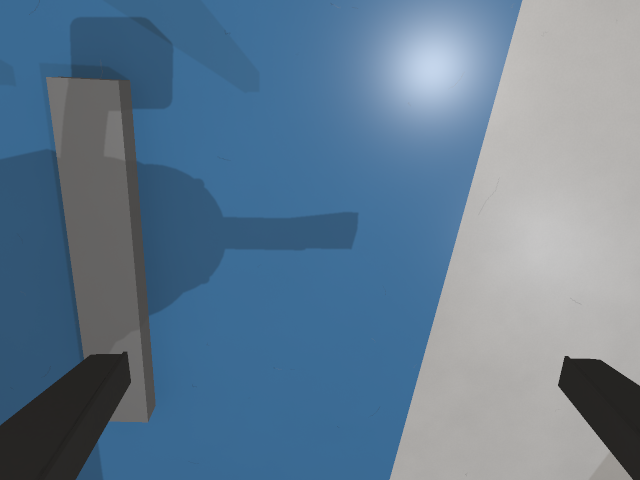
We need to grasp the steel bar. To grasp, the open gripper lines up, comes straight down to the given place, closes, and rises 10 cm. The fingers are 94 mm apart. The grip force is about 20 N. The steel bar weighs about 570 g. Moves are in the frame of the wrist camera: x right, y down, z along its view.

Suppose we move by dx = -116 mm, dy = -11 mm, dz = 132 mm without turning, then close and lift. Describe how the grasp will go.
It's held firmly, and lifts cleanly.
